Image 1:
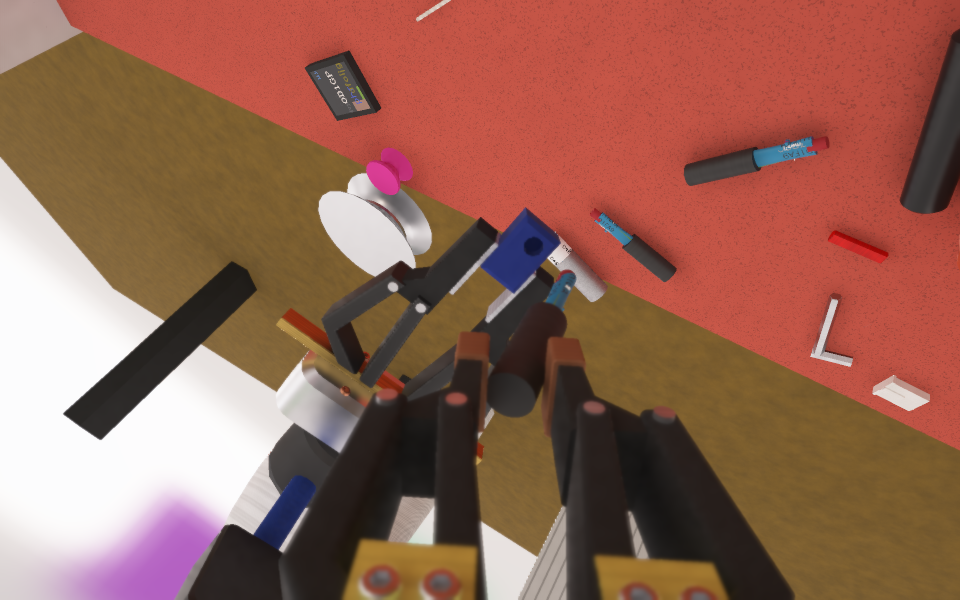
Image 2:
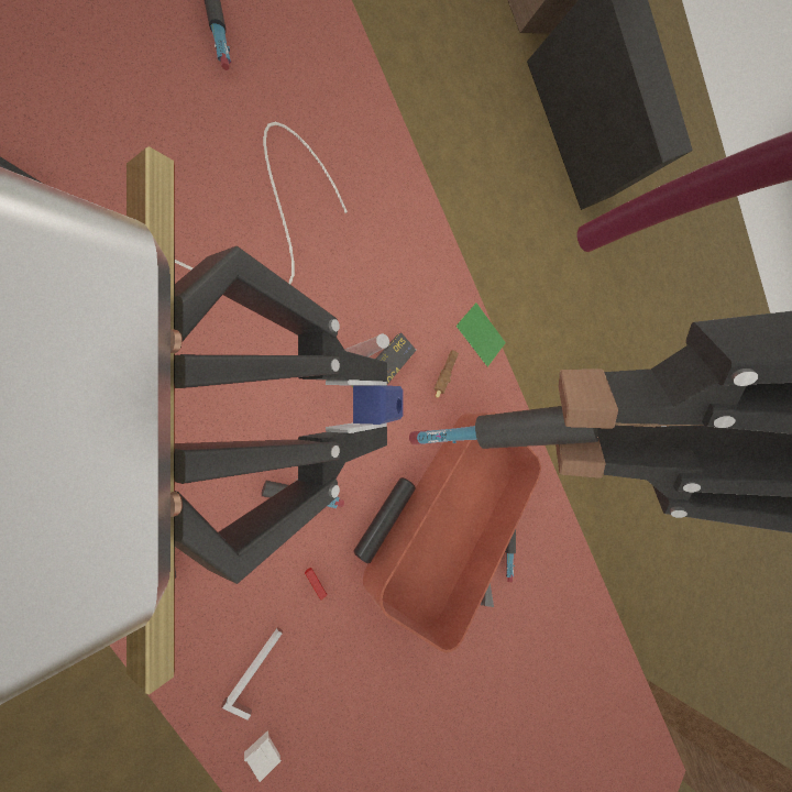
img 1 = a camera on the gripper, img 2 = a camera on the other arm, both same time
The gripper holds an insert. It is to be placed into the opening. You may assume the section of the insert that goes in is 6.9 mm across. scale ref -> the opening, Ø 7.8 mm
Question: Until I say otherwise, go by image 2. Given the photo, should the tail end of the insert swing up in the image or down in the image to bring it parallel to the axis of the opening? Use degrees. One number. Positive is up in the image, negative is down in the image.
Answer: -7.8
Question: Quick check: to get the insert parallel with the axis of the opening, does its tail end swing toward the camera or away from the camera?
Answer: Away
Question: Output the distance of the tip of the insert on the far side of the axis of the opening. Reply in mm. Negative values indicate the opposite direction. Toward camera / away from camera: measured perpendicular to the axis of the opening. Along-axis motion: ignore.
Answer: 2.4
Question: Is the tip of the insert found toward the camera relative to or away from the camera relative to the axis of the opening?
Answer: Away
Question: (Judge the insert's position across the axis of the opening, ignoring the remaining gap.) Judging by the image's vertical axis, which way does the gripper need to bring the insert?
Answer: Up
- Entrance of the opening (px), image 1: (533, 246)
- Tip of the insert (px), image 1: (567, 277)
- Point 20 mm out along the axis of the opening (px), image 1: (536, 261)
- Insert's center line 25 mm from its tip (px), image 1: (553, 305)
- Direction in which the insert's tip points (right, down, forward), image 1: [0.33, -0.44, 0.84]
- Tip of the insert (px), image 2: (412, 438)
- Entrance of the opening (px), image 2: (399, 405)
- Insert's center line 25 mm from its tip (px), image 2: (456, 434)
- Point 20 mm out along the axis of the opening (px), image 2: (436, 406)
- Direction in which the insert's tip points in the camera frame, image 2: [-0.79, 0.16, 0.60]
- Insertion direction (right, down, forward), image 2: [-0.93, 0.00, 0.36]
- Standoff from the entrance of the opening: 7.2 mm
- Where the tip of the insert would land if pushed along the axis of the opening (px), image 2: (399, 437)
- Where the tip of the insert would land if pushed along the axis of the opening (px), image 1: (565, 271)
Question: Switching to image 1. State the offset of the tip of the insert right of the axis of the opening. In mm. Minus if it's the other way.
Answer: 9.8
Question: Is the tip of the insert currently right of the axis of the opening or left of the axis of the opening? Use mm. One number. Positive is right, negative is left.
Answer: 9.8
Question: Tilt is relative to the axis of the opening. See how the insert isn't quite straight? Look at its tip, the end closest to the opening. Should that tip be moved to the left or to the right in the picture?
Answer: Left
